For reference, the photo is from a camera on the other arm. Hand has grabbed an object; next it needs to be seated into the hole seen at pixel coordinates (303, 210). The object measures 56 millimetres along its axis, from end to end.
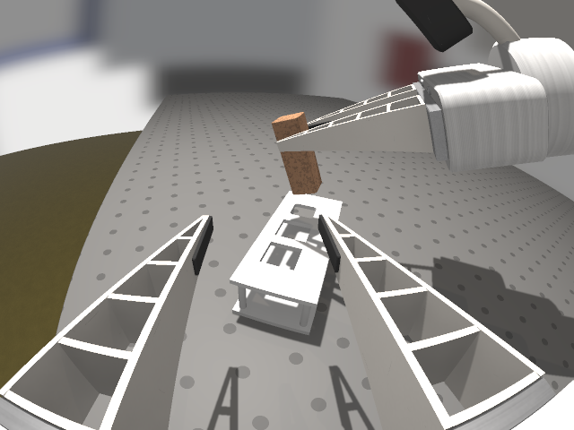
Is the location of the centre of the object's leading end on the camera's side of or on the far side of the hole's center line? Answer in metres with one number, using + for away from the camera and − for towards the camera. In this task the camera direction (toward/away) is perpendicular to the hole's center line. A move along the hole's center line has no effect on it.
-0.0172
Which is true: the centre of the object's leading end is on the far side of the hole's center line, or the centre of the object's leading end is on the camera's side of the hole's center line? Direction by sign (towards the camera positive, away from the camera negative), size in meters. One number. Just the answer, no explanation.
0.0172
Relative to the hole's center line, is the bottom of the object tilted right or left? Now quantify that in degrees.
20.4 degrees right
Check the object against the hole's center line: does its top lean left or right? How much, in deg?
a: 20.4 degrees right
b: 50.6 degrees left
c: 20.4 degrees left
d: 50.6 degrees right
c
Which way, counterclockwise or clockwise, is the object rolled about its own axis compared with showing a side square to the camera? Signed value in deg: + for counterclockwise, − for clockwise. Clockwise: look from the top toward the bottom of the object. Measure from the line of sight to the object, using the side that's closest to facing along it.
-22.8
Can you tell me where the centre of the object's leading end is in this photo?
(307, 188)
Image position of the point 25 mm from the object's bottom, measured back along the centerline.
(299, 157)
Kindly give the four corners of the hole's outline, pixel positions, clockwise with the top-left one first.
(295, 203), (316, 207), (312, 218), (289, 213)
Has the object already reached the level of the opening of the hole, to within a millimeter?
no
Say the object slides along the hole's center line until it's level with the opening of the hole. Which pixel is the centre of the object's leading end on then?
(303, 221)
